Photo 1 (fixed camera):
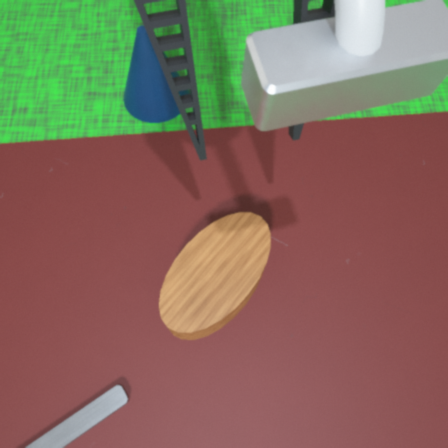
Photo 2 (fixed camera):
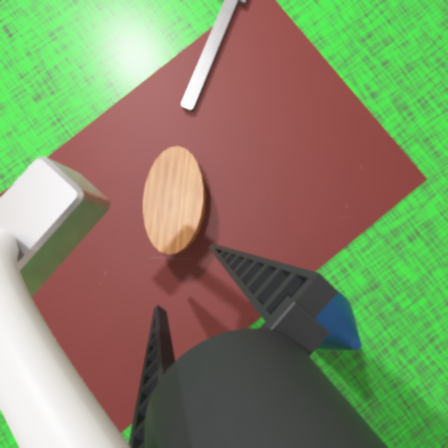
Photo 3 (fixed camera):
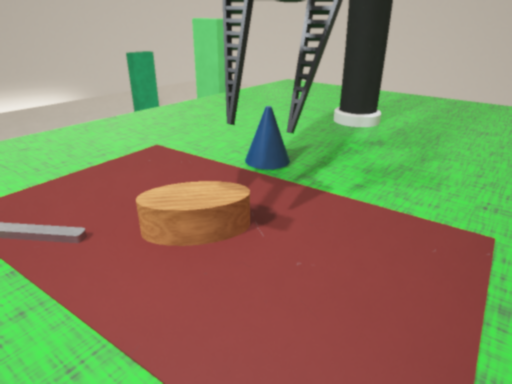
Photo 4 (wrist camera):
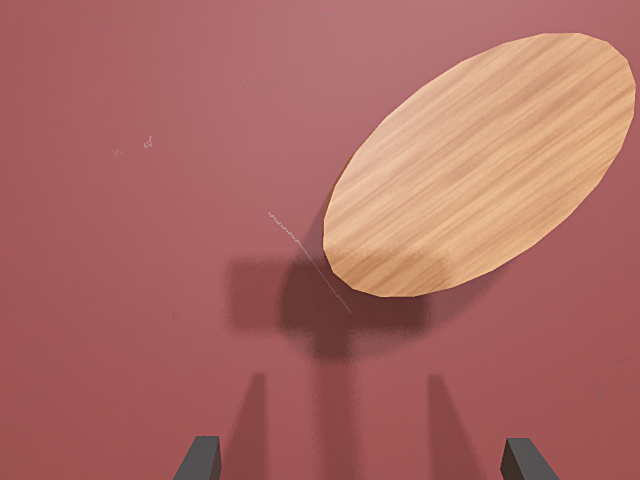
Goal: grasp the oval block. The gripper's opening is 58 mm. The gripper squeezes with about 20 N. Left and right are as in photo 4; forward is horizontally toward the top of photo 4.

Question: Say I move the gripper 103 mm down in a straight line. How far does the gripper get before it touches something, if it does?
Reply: About 87 mm
